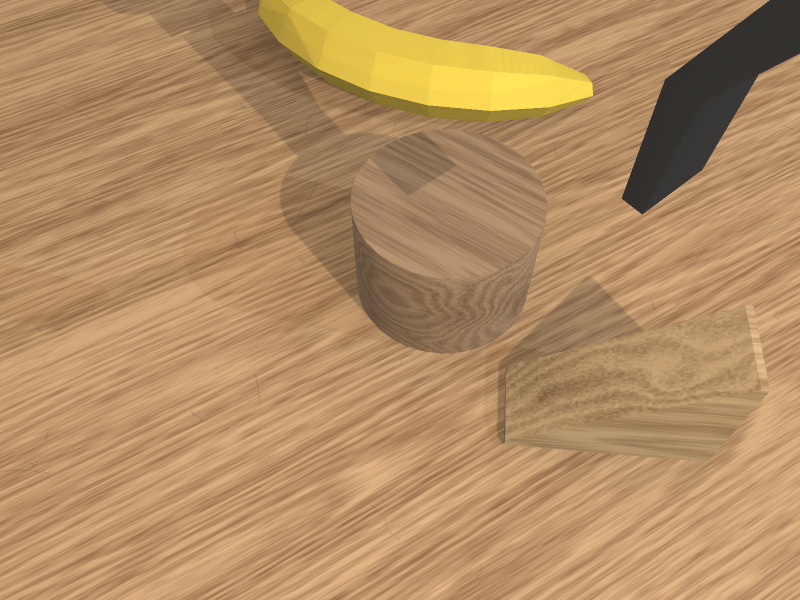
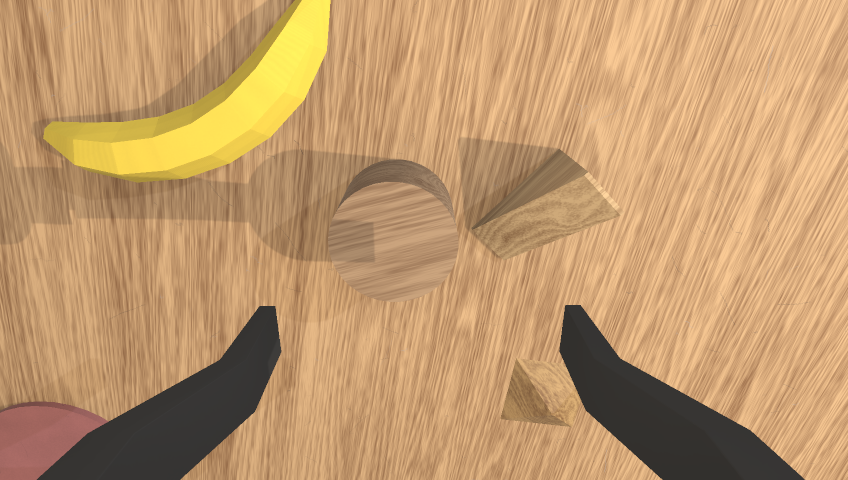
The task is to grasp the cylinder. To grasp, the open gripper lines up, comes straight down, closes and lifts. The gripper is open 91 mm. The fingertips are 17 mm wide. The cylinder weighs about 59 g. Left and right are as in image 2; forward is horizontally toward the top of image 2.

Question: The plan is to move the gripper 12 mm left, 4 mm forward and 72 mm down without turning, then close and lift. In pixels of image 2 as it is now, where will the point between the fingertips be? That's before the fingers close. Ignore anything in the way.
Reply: (392, 233)

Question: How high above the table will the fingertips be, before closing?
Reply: 28 mm

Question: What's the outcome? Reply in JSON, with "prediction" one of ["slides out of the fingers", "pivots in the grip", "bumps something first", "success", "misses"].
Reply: {"prediction": "success"}

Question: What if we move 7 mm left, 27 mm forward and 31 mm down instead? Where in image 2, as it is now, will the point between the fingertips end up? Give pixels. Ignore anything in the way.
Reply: (401, 218)

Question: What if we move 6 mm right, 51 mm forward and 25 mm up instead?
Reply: (447, 201)

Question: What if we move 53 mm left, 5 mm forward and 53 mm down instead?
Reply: (293, 249)

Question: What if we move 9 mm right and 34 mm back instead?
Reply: (445, 412)

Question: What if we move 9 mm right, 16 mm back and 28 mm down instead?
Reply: (443, 324)

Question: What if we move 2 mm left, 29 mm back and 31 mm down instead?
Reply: (416, 349)

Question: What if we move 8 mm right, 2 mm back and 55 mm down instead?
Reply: (438, 262)

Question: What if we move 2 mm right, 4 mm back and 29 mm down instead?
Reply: (426, 296)
